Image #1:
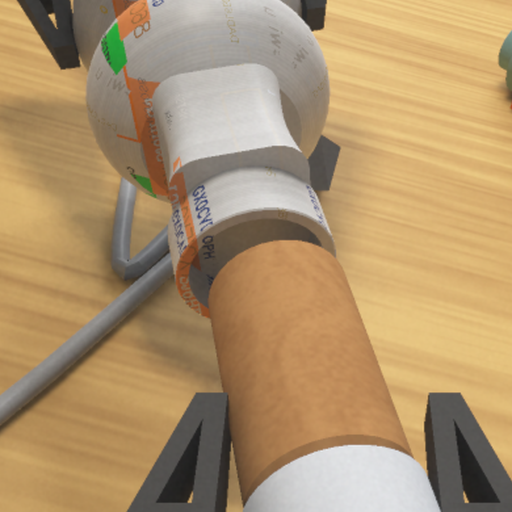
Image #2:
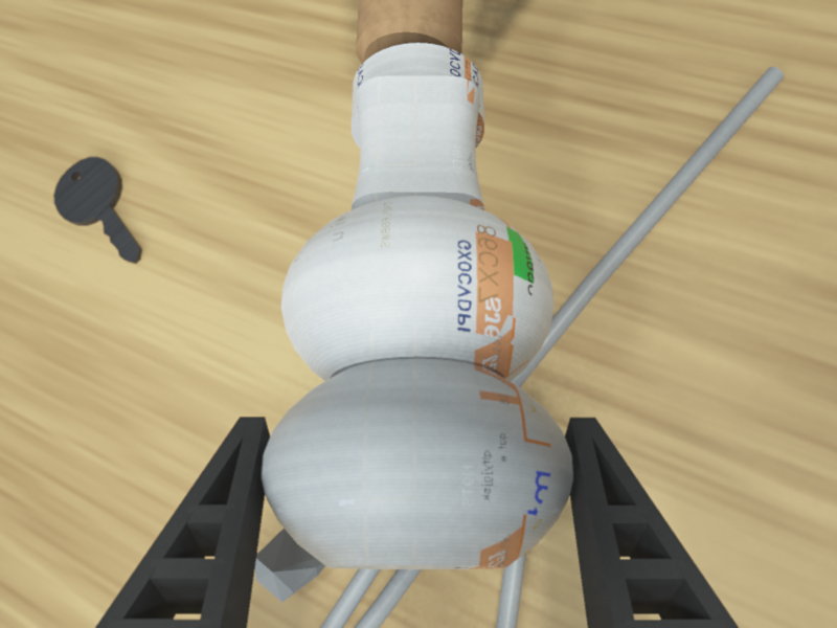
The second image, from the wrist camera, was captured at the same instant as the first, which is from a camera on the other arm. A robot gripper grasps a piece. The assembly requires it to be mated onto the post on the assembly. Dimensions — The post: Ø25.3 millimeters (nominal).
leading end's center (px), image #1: [257, 270]
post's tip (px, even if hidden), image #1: [276, 289]
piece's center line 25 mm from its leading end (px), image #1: [234, 185]
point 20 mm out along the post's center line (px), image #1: [259, 226]
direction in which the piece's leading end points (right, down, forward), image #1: [0.25, 0.71, -0.66]
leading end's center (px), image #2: [418, 89]
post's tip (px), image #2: [408, 60]
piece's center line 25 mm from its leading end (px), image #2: [417, 180]
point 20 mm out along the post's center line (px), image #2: [406, 136]
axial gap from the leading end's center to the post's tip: 7 mm
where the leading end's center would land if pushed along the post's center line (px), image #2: [418, 62]
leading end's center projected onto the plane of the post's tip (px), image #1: [263, 294]
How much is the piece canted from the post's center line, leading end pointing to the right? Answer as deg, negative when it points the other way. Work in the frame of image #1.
1
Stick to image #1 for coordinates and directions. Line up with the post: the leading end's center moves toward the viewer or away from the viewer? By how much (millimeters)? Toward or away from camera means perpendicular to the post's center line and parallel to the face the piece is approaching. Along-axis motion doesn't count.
0 mm
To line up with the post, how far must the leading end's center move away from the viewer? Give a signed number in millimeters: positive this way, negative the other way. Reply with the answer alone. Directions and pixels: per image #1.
0
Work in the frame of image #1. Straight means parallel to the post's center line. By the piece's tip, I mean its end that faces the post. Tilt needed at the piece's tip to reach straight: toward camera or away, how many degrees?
Toward, 7°
